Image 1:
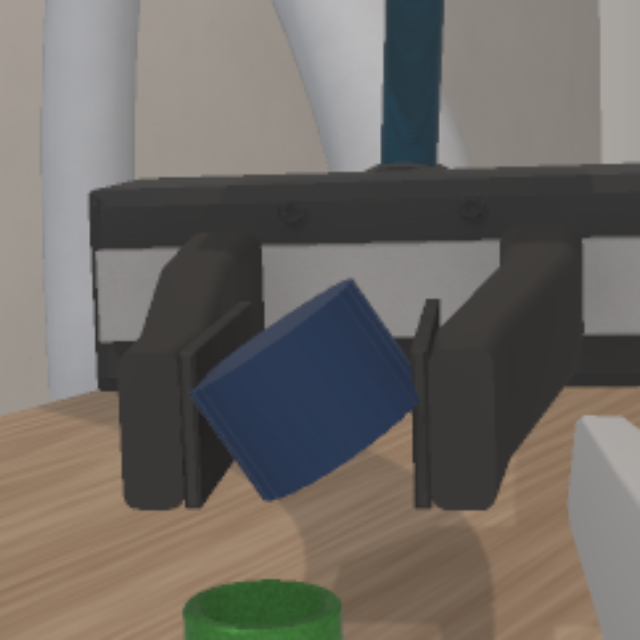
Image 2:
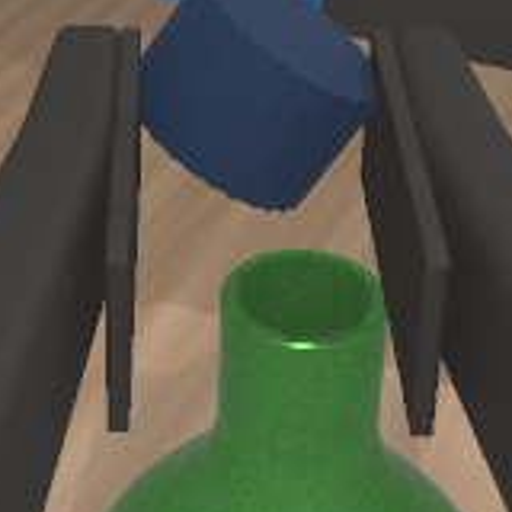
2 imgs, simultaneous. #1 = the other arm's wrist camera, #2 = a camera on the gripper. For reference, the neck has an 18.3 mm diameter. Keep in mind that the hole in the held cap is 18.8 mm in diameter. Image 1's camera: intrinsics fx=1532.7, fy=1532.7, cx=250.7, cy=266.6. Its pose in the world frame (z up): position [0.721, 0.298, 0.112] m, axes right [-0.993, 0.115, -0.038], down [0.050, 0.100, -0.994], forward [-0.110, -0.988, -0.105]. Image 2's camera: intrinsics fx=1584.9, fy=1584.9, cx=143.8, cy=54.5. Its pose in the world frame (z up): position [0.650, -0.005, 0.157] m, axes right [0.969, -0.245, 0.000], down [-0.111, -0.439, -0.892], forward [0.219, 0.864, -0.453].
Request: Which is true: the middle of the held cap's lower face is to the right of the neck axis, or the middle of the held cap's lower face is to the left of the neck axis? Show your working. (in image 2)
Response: Lower end at (214, 137), neck at (304, 294)
Gap along the axis ≈ 19.0 mm
Pushed straight on, it lands at (211, 288)
Its miss has a component of 93.8 px left
Scale that way ≈ 9.17 px/mm
Offset = 93.8 / 9.17 = 10.2 mm
Final answer: left
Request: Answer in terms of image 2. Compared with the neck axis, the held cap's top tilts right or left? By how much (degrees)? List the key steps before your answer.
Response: Lower end at (214, 137)
10 mm back along its center line: (269, 65)
If it were straight, that would be at (216, 52)
The difference has a component of 52.9 px right
At about 9.86 px/mm, that's 52.9 / 9.86 = 5.4 mm
Its top leans asin(5.4 / 10) = 33° that way, so its lower end points left
Final answer: right, 33°
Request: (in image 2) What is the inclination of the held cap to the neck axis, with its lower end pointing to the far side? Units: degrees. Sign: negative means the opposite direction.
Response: -5
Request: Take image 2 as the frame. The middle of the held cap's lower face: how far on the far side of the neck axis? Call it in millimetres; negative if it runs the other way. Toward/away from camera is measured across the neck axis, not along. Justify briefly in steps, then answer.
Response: Image 2: lower end at (214, 137), neck at (304, 294)
Image 1: lower end at (344, 442), neck at (262, 603)
Let g be the gap along the axis, d the offset away from image 2's camera, and s the offset to the right in image 2
s ≈ -10.2 mm
In image 2 it looks 15.5 mm out along the axis: 0.82 g + 0.58 d + 0.02 s = 15.5
In image 1 it looks 17.2 mm out along the axis: 0.95 g - 0.31 d + 0.07 s = 17.2
Solving: g = 18.9 mm, d = 0.3 mm
Final answer: 0.3
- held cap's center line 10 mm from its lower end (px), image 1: (293, 369)
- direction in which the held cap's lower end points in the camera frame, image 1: [0.57, 0.82, 0.04]
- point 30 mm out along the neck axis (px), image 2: (318, 48)
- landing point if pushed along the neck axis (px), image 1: (349, 607)
